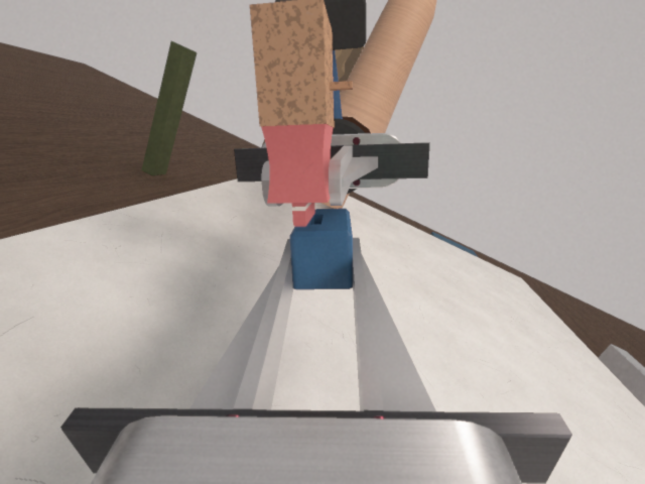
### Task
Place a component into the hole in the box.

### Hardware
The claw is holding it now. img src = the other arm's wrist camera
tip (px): [305, 219]
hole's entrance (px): [317, 219]
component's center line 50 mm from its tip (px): [297, 68]
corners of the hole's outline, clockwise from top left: [313, 214], [323, 214], [321, 224], [310, 224]
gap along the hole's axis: 11 mm
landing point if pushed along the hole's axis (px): [306, 246]
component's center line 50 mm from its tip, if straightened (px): [297, 68]
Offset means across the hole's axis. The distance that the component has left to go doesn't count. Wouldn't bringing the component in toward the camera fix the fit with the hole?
No
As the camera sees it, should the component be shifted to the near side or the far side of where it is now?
the far side
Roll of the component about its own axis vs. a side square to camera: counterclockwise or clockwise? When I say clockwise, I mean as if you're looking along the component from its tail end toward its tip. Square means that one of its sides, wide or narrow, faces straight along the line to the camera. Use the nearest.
clockwise
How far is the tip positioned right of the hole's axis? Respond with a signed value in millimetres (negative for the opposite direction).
-5
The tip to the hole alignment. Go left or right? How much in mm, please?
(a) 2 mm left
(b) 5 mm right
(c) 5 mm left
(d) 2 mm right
b
